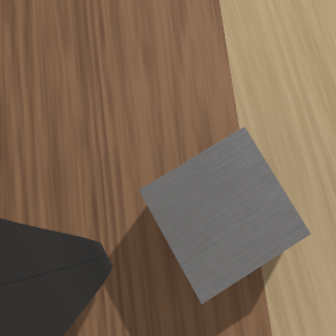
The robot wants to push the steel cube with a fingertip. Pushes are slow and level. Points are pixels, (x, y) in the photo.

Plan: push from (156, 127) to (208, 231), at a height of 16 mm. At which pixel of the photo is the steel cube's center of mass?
(224, 211)

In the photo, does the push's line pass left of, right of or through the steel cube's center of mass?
Left of it

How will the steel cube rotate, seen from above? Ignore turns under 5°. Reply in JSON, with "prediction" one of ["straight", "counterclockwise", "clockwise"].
{"prediction": "counterclockwise"}
